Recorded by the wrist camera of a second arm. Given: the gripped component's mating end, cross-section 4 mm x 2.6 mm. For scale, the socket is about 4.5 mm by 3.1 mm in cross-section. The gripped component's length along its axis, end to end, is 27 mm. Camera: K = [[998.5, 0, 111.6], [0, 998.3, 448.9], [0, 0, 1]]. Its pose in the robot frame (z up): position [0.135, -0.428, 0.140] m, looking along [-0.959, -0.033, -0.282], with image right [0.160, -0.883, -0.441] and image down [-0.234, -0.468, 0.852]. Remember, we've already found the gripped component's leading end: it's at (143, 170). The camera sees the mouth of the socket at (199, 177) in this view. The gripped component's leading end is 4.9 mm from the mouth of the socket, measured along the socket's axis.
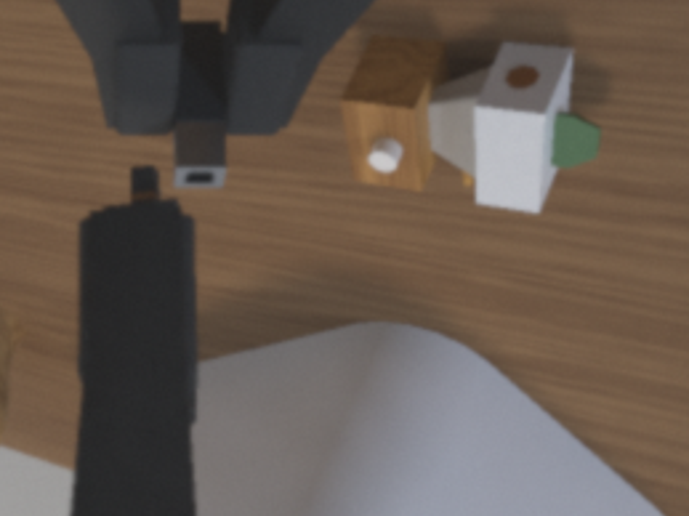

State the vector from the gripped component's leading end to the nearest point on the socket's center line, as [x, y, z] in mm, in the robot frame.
[-9.2, -9.0, -4.5]
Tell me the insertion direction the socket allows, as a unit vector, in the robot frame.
[0.00, 0.45, -0.89]
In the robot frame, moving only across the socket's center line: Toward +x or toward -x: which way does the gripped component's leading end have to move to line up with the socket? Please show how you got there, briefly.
Move to the right ≈ 7.7 mm, along [0.23, -0.87, -0.44]
Move away from the viewer ≈ 11.2 mm, along [-0.97, -0.20, -0.10]
x: 7.7 × 0.23 + 11.2 × -0.97 = -9.1 mm
Answer: -x
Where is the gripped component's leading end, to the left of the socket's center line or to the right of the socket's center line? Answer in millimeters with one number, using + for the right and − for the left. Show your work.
Tip at (143, 170), socket at (199, 177)
Gap along the axis ≈ 4.9 mm
Pushed straight in, it lands at (143, 137)
Its miss has a component of 55.7 px to the left
Scale that way ≈ 7.27 px/mm
Offset = 55.7 / 7.27 = 7.7 mm
Answer: -7.7
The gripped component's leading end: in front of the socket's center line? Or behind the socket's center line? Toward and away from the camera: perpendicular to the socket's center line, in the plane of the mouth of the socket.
In front
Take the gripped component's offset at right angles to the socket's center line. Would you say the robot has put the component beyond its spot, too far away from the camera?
No
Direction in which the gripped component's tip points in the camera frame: [0.00, -0.97, 0.24]
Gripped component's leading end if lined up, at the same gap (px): (200, 208)
